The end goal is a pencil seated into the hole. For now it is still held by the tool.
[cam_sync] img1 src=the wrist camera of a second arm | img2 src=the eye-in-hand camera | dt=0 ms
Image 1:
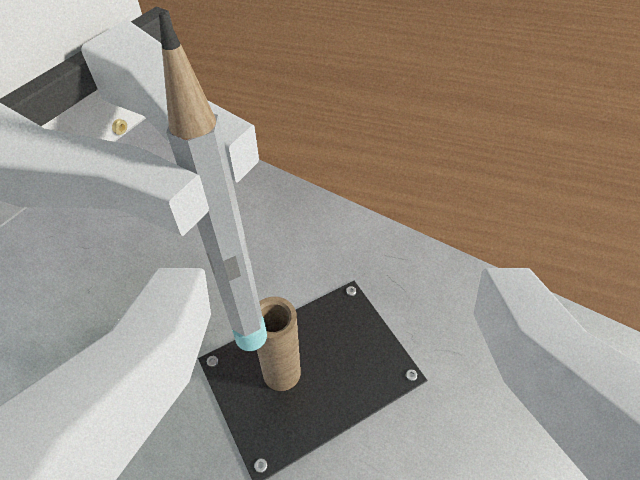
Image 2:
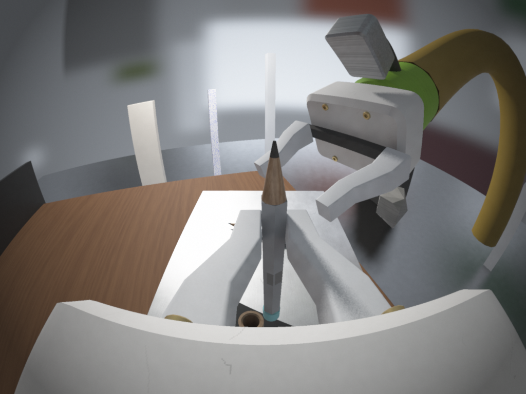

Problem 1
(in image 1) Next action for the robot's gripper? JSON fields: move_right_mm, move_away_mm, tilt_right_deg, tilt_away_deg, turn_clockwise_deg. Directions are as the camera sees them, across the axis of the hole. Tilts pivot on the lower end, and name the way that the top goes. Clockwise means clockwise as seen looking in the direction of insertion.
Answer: {"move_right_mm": 9.0, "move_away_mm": 10.2, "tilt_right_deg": 1, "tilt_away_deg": -2, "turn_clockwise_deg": 0}
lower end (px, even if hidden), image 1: (251, 337)
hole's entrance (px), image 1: (273, 316)
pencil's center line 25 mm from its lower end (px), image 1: (240, 299)
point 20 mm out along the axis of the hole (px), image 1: (268, 288)
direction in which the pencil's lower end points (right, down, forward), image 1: [0.02, 0.63, 0.78]
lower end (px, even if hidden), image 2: (271, 314)
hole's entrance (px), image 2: (250, 321)
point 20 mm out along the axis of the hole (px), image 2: (249, 306)
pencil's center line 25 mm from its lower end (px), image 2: (271, 295)
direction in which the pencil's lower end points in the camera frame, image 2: [0.01, 0.86, 0.52]
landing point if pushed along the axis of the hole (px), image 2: (270, 319)
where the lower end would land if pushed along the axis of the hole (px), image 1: (253, 346)
